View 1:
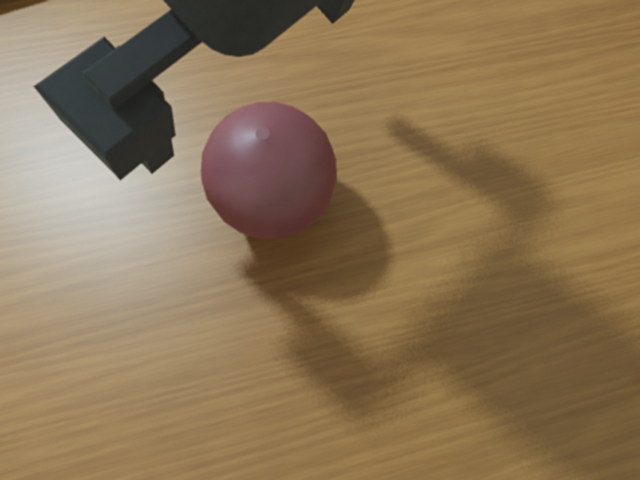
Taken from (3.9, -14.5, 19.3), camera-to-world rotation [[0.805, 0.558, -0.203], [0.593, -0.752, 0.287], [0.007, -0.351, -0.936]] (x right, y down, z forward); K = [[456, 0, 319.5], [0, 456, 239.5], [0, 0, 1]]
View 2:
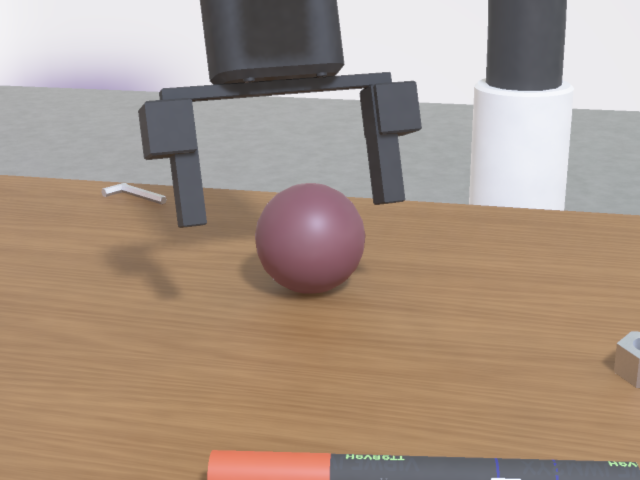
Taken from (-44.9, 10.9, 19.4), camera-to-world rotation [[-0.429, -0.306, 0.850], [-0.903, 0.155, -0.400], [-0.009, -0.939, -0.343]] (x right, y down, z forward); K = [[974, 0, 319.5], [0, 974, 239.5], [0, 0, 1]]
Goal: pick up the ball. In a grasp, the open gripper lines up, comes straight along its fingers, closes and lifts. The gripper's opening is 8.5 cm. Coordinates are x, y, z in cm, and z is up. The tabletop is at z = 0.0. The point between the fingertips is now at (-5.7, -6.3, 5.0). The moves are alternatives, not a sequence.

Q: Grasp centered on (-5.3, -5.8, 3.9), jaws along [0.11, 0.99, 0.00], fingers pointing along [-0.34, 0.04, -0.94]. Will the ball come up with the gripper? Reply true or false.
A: false

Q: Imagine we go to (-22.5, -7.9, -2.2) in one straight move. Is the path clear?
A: No

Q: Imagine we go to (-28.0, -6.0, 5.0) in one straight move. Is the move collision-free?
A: Yes.
